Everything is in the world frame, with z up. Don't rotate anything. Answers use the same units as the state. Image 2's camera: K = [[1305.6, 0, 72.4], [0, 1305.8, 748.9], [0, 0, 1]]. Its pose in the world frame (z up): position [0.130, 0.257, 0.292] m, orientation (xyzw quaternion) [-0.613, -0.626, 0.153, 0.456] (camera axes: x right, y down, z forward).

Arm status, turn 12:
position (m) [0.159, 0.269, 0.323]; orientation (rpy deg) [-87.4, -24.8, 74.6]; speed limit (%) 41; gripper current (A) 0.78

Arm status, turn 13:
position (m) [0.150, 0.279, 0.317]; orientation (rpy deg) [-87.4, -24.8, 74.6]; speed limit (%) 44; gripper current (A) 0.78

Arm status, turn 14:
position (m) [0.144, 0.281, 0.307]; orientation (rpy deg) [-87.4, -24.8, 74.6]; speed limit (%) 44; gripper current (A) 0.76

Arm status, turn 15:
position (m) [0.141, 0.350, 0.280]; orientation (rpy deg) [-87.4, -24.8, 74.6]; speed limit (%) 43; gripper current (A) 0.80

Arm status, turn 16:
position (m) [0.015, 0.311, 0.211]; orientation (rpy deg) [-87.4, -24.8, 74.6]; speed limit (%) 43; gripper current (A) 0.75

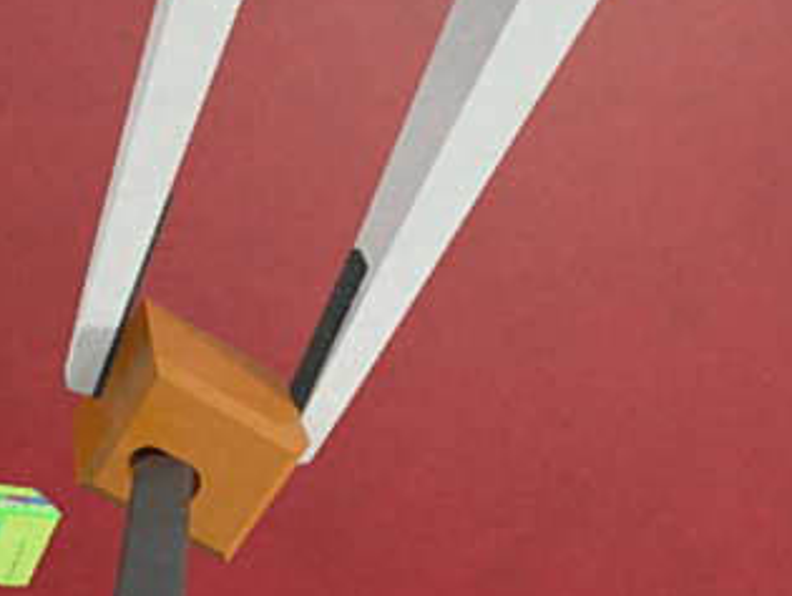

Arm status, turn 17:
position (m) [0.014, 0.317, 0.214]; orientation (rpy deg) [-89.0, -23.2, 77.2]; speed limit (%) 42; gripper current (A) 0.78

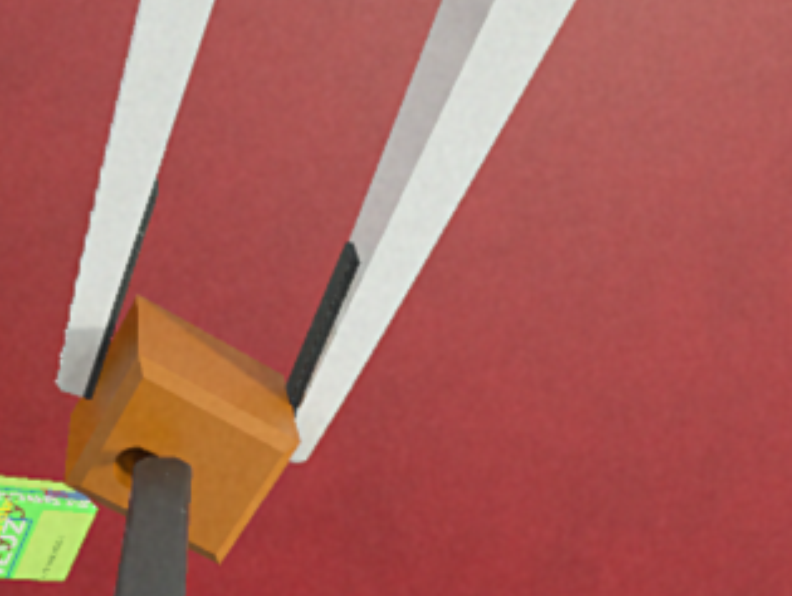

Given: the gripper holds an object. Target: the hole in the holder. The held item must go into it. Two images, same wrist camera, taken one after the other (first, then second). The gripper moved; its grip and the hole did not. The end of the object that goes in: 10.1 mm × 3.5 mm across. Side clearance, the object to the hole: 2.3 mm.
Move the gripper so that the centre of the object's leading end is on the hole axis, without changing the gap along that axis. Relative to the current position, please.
[0.000, 0.000, -0.005]
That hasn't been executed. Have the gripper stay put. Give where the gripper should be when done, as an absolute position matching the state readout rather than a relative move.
[0.014, 0.317, 0.214]
